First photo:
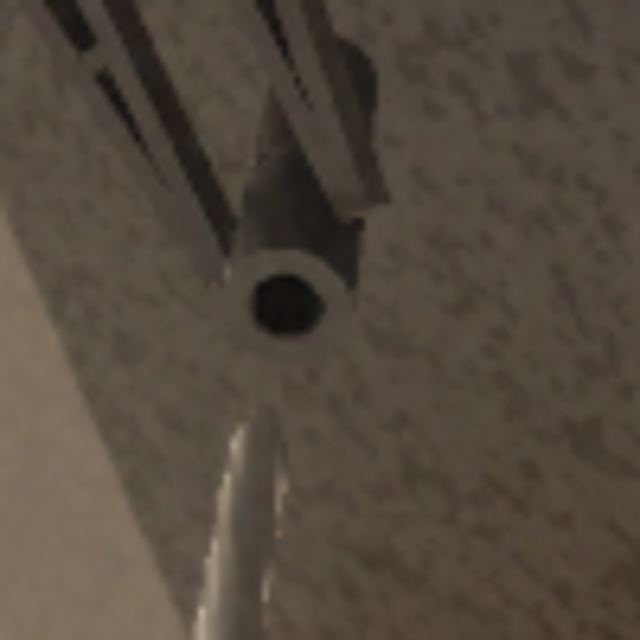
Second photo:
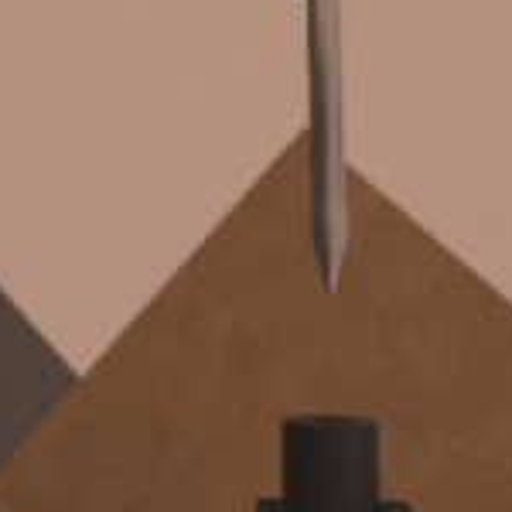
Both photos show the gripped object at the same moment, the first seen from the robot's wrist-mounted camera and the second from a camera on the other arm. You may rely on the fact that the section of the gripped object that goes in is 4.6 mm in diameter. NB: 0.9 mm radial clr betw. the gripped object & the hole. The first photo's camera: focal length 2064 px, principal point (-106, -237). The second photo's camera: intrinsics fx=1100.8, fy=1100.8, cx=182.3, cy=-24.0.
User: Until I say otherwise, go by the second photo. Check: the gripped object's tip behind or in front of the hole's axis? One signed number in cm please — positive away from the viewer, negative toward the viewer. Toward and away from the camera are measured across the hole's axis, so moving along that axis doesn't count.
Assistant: 0.0

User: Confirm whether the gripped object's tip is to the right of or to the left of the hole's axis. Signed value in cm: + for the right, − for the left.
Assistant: 0.0
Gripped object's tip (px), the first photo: (267, 401)
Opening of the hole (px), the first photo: (286, 307)
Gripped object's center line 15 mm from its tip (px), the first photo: (249, 508)
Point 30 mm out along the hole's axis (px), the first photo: (253, 505)
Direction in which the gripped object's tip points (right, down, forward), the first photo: [0.26, -0.27, 0.93]
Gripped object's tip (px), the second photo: (329, 294)
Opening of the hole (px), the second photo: (329, 420)
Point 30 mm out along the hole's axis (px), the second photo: (324, 178)
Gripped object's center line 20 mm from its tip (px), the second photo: (326, 139)
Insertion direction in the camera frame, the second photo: [-0.02, 0.96, -0.28]
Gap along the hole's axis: 1.5 cm
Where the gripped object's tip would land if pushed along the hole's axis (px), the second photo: (332, 420)
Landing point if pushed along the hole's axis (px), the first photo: (283, 310)
